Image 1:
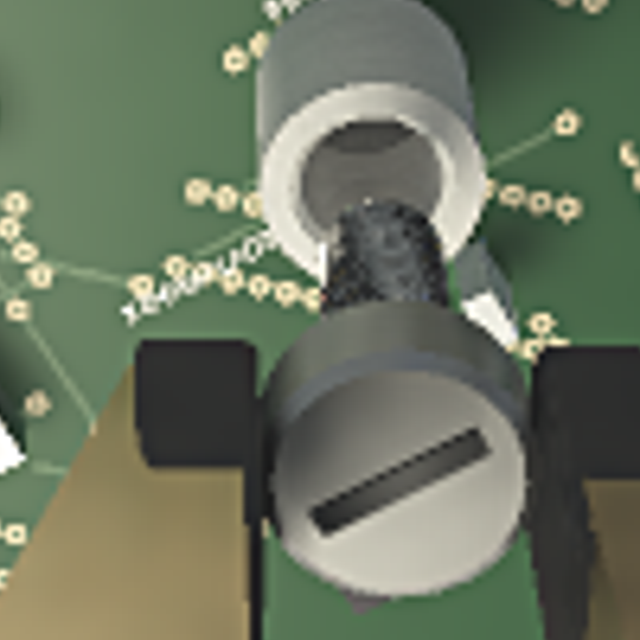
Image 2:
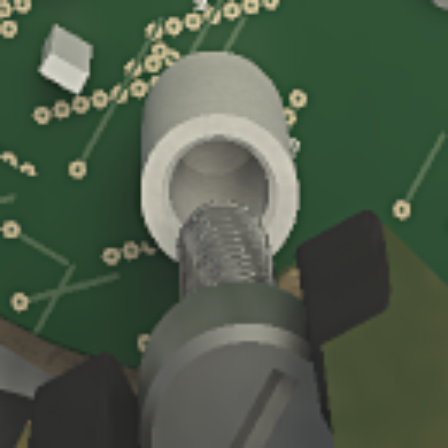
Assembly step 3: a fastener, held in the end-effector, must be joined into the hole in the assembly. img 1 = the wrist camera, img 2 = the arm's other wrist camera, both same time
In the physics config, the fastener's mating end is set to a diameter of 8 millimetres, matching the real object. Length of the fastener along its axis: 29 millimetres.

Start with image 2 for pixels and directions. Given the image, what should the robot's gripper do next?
It's lined up and straight, so slide it straight in.
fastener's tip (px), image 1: (381, 256)
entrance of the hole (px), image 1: (372, 187)
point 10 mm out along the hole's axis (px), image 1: (380, 256)
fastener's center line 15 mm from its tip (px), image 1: (390, 365)
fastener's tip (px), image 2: (222, 244)
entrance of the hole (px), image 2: (219, 194)
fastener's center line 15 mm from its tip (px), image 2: (235, 335)
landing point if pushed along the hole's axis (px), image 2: (218, 194)
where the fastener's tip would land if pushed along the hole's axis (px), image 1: (373, 188)
